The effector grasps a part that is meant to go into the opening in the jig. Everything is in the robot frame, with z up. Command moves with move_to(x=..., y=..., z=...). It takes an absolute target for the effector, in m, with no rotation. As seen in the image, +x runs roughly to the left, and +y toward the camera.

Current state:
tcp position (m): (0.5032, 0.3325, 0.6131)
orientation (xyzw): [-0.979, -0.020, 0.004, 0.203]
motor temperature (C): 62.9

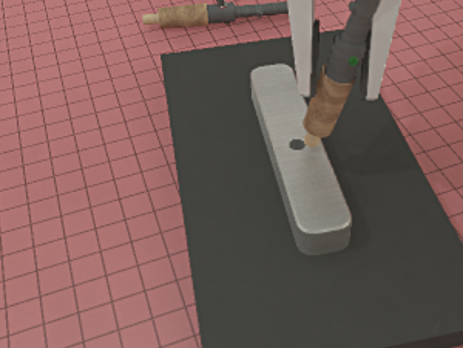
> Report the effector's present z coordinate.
0.6131
